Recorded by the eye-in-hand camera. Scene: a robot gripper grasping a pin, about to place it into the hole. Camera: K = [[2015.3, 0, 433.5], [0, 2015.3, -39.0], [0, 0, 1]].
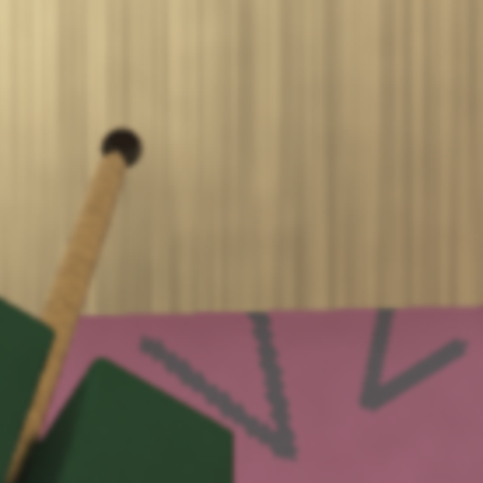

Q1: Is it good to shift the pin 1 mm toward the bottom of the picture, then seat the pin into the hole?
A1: No. Swing the pin's rear end 5° to the right and 12° toward the top of the picture, pivoting on its tip. Then make that move, and push it straight in.
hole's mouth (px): x=121, y=148
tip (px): x=116, y=154
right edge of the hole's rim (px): x=142, y=148
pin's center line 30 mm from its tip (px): x=65, y=300
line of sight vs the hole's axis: 7°
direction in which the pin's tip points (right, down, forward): [-0.04, -0.23, 0.97]
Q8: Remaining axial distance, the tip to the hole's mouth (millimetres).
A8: Unclear from nearly end-on: about 1 to 20 mm. A side view would help.
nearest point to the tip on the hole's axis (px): x=116, y=164
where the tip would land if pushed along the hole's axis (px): x=121, y=138
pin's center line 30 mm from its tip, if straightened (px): x=101, y=206
